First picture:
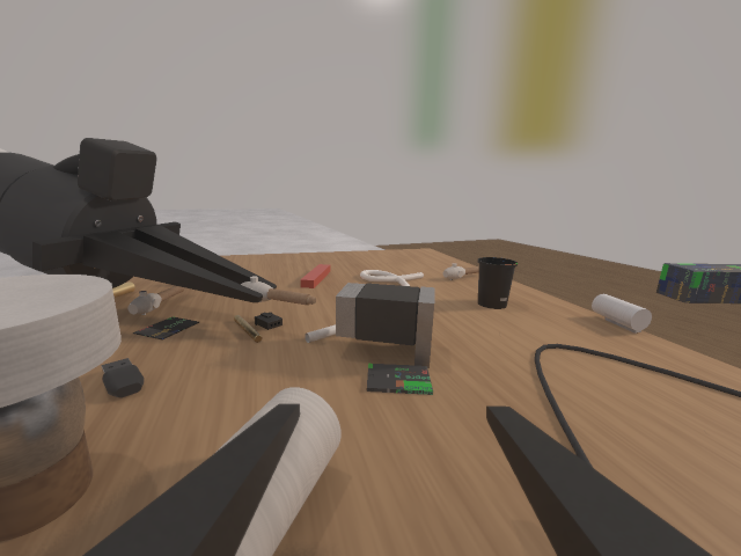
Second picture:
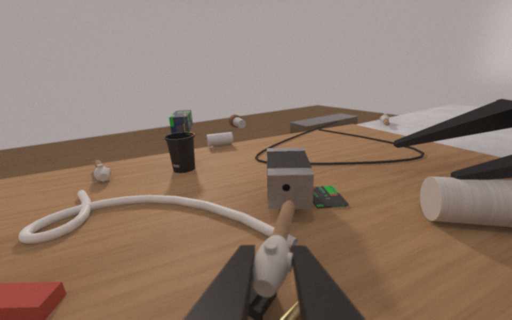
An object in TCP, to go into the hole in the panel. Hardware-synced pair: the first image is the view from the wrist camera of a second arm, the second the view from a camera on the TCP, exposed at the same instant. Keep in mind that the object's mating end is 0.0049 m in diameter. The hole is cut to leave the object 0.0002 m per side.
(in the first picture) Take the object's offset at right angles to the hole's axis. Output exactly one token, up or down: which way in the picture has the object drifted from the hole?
down

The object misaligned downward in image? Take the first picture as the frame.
Yes

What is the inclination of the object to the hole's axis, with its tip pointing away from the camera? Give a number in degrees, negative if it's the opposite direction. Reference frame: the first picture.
-13

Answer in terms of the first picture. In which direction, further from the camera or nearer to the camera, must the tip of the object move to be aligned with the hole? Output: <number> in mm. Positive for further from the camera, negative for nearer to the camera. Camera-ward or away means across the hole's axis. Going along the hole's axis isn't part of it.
1

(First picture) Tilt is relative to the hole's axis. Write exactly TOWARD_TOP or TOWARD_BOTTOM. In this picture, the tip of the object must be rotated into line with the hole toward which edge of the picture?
TOWARD_TOP

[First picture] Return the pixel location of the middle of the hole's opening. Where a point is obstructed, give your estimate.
(343, 301)

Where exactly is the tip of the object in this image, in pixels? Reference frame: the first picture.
(314, 300)

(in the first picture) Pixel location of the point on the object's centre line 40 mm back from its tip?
(263, 292)

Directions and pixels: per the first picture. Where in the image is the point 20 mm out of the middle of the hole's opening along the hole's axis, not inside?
(311, 298)

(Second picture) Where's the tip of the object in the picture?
(289, 203)

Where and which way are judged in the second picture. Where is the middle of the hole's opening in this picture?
(286, 187)

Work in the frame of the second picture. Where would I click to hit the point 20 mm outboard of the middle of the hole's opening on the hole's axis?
(288, 203)

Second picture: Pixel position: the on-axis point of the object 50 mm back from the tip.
(269, 270)

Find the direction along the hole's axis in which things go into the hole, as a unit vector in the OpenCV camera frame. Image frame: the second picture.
[0.07, -0.33, 0.94]

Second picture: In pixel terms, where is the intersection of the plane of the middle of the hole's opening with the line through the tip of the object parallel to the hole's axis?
(287, 188)

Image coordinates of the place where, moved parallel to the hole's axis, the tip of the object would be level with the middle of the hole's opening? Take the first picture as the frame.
(342, 303)
